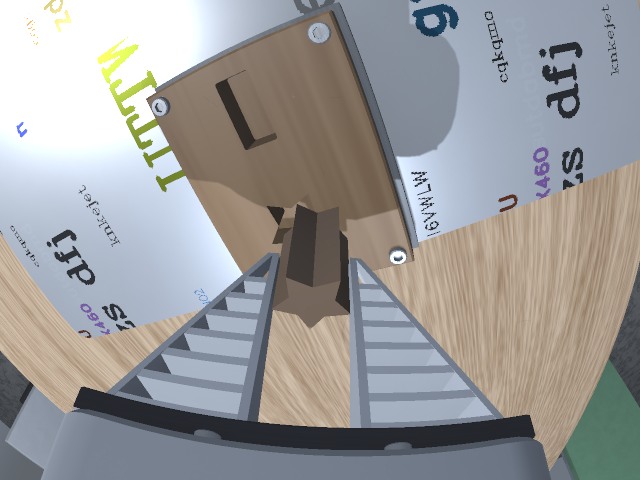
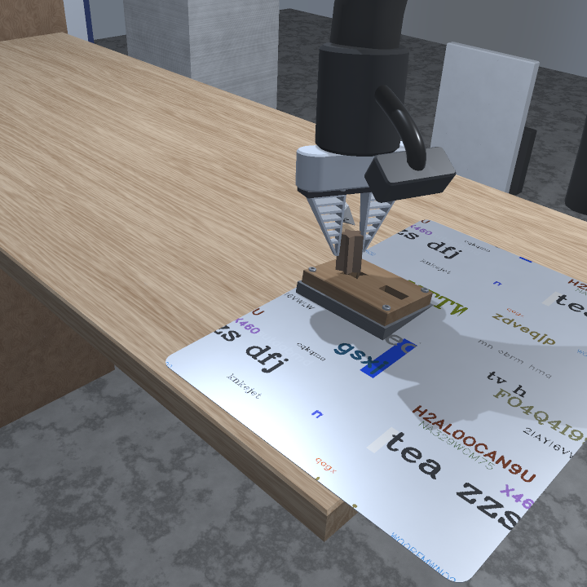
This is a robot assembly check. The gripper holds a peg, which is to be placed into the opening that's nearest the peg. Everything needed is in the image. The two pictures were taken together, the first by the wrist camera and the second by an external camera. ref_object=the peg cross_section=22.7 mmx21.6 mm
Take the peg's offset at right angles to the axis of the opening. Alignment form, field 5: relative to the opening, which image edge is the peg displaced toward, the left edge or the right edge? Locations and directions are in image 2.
Left edge
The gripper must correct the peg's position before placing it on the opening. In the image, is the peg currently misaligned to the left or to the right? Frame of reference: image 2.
To the left
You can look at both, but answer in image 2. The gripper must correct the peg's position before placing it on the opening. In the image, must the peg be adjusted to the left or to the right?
To the right
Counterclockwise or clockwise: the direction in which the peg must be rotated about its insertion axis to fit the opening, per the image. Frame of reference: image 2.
counterclockwise
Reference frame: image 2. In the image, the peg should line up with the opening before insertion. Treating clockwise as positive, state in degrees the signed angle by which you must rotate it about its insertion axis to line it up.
-25°
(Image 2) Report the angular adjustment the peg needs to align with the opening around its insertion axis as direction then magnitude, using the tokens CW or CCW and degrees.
CCW 25
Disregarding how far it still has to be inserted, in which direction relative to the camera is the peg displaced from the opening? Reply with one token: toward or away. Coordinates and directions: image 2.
toward
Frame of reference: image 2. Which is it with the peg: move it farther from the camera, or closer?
Move it farther from the camera, 5.8 mm.
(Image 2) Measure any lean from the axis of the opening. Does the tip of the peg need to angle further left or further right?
Further left
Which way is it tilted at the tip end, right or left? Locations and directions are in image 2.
right
